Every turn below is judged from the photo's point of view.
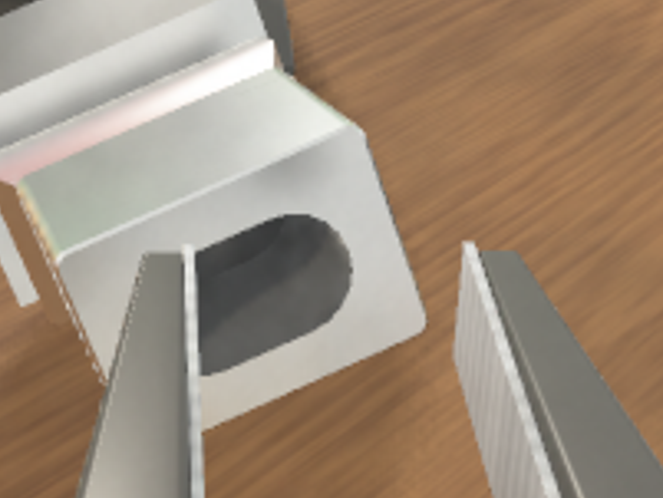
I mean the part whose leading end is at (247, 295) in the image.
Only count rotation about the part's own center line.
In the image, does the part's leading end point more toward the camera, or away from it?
Toward
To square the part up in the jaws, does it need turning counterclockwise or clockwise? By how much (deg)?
Clockwise, 24°
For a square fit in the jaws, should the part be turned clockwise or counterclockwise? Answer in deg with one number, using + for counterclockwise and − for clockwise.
-24
